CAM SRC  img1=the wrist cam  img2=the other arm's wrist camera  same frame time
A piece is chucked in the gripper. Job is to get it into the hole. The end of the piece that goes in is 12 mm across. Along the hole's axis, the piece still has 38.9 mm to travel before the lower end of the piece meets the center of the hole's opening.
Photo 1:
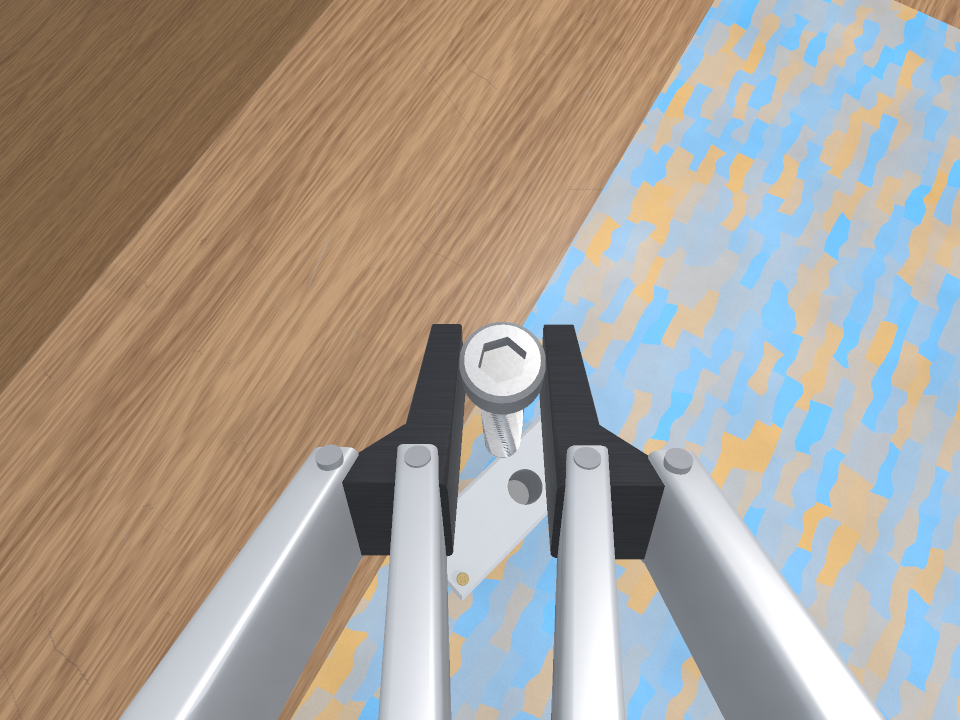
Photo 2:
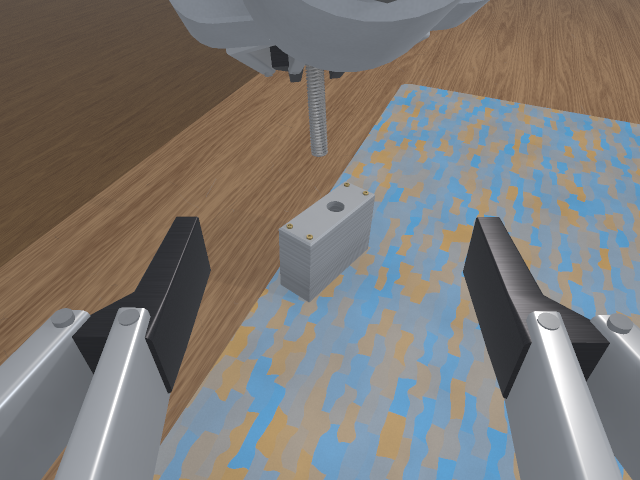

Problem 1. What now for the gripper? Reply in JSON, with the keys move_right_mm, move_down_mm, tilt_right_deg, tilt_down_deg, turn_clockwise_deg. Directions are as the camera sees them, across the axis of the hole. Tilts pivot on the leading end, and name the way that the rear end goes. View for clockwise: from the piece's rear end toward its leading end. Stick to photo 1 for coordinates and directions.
{"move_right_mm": 11.7, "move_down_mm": 11.4, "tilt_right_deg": 4, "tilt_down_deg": 4, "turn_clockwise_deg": 0}
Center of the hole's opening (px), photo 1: (525, 486)
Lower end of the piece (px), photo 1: (502, 441)
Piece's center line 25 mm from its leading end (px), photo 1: (502, 421)
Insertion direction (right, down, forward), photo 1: [-0.04, 0.30, 0.95]
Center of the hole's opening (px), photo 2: (335, 206)
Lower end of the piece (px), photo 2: (319, 153)
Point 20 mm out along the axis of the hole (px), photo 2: (337, 183)
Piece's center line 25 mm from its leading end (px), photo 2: (317, 119)
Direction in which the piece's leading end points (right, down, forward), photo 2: [0.05, 0.80, 0.60]
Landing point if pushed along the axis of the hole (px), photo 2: (317, 198)
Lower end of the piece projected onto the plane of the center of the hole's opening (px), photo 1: (494, 456)
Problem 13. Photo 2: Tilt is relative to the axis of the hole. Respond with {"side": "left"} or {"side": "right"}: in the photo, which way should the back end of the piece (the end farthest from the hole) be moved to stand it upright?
{"side": "right"}
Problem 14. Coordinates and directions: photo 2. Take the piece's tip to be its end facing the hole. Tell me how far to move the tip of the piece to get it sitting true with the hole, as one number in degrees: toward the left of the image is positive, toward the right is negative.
5°
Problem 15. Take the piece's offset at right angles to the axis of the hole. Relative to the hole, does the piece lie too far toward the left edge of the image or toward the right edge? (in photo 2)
It lies too far toward the left edge.
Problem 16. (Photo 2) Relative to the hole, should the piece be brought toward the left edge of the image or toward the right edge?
It should be brought toward the right edge.
